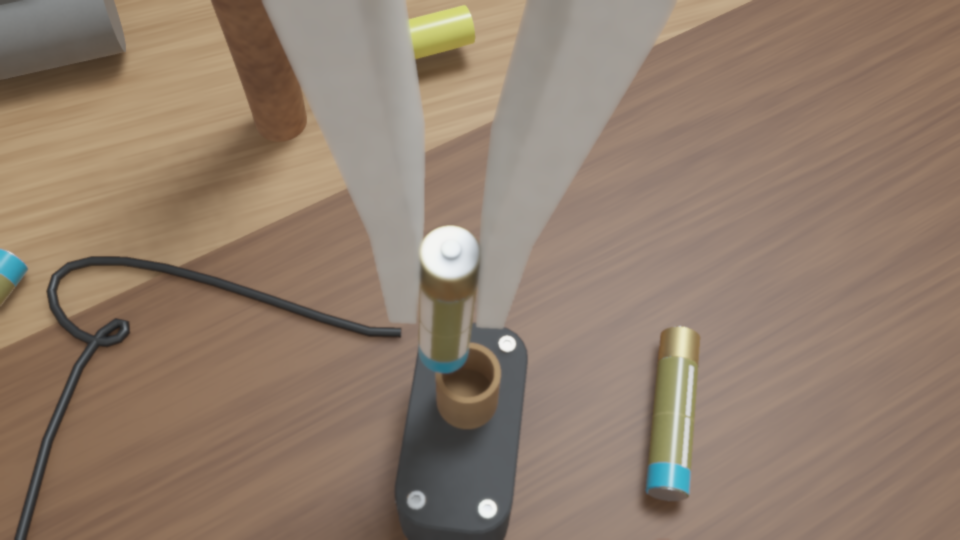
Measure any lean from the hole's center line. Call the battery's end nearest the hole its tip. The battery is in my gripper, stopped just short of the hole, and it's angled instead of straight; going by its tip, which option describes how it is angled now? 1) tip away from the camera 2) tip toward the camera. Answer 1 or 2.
1
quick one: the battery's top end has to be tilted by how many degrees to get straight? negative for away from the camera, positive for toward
-2.2°
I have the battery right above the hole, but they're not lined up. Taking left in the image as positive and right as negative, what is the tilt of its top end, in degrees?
-2.4°
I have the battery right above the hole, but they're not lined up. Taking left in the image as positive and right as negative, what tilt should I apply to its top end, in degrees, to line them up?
2.4°
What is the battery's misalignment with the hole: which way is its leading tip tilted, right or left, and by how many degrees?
Left, 2.4 degrees
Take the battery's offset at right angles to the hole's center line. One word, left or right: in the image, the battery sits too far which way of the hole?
left
